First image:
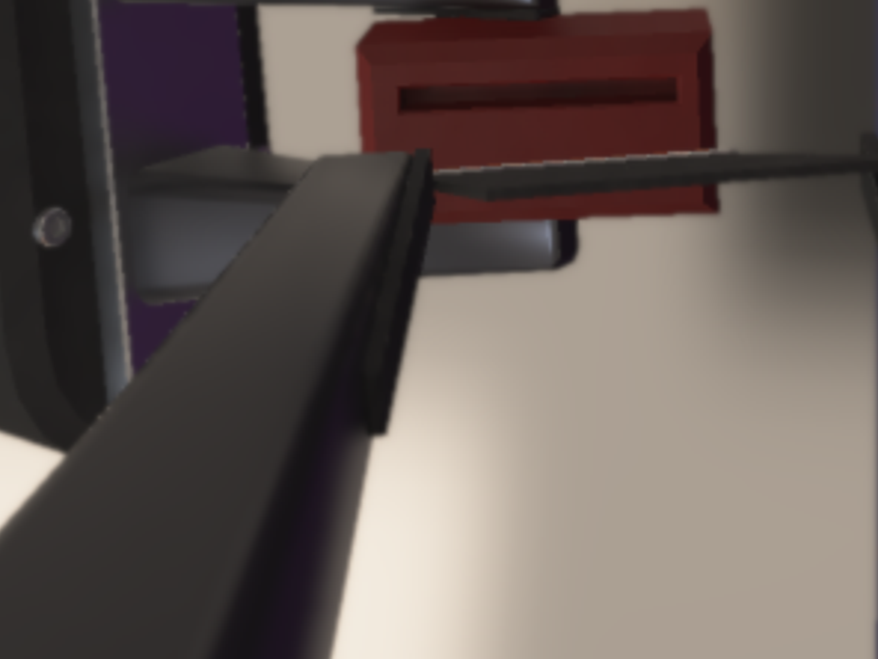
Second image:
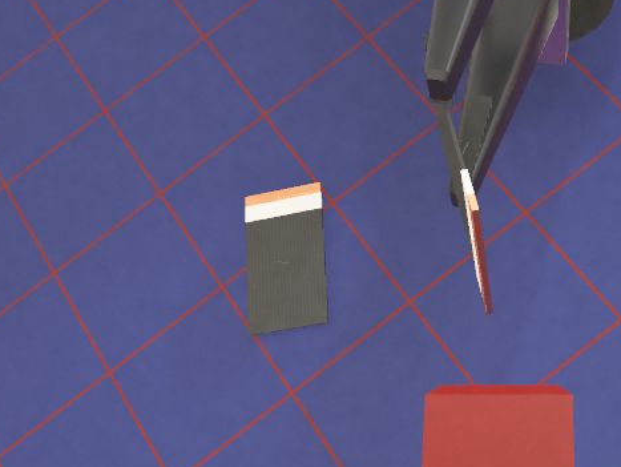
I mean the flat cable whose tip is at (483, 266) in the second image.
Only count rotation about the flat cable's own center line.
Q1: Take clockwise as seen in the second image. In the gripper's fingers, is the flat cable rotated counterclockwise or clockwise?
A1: Clockwise
